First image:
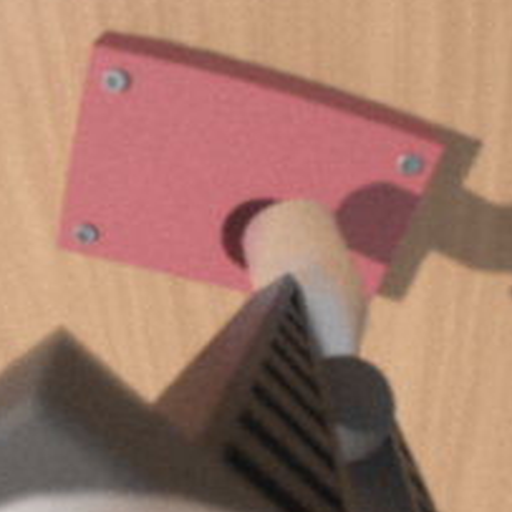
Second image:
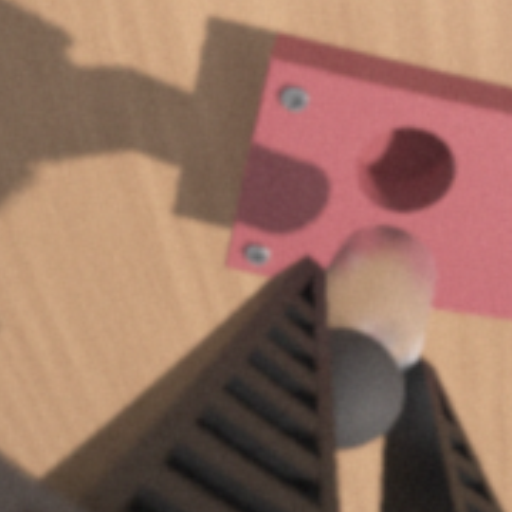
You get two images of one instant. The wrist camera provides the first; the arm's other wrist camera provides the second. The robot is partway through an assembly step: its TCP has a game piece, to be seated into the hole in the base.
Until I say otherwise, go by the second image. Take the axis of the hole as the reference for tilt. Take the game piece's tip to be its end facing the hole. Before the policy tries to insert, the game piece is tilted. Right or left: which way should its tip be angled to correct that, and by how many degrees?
Left, 9 degrees
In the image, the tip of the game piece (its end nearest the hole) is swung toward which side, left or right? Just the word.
right
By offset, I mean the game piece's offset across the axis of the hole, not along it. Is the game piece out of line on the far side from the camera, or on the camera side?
On the far side from the camera, 8.8 mm.
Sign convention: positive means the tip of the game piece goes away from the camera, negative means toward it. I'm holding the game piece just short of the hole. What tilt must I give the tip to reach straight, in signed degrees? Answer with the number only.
-15
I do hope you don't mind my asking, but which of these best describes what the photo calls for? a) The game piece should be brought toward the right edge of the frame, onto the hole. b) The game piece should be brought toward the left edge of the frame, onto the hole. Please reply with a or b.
a
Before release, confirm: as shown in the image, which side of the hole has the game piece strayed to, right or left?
Left
